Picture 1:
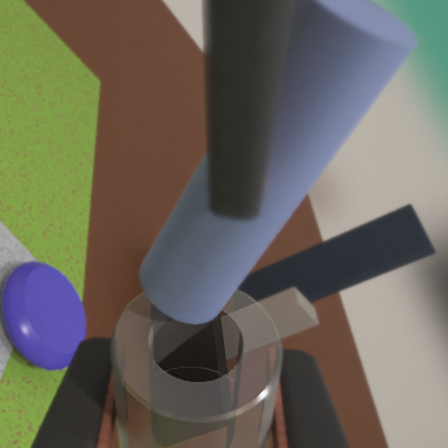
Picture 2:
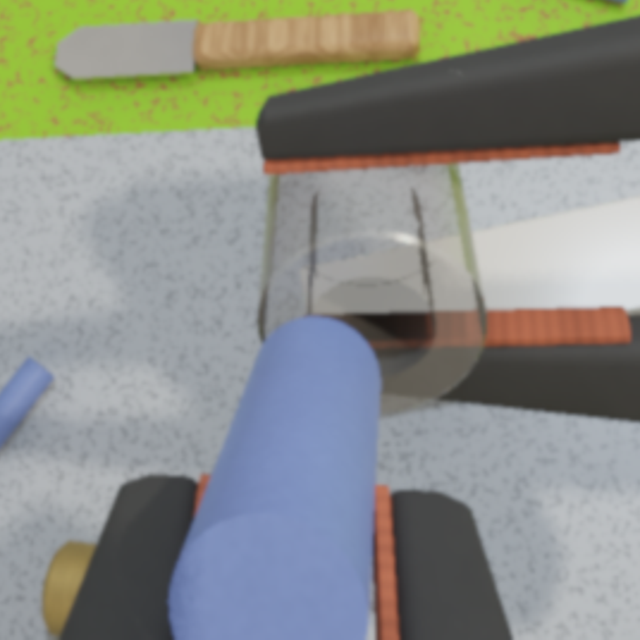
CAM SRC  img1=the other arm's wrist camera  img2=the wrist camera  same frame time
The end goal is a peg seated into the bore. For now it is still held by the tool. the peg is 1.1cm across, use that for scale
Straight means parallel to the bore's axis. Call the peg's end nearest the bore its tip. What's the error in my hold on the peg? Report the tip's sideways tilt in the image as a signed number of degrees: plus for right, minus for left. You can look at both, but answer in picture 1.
-23°
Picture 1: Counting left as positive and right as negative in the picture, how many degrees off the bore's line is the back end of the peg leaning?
-23°
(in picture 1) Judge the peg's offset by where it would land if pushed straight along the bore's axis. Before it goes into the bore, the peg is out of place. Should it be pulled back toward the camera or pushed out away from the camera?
Pulled back
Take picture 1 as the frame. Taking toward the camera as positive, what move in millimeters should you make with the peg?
5.2 mm
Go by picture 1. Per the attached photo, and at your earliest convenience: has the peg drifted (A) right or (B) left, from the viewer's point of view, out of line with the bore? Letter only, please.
B
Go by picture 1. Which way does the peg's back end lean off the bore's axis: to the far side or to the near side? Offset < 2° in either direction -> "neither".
neither
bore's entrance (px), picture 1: (195, 339)
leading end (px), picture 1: (181, 285)
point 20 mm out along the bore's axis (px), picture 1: (200, 209)
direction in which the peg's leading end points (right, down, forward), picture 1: [-0.38, 0.75, 0.55]
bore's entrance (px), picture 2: (371, 328)
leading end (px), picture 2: (316, 379)
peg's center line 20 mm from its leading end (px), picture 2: (296, 474)
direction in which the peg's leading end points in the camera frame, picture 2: [0.15, -0.05, 0.99]
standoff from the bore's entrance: 3.6 mm
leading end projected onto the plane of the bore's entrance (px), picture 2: (316, 351)
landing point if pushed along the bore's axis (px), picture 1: (181, 305)
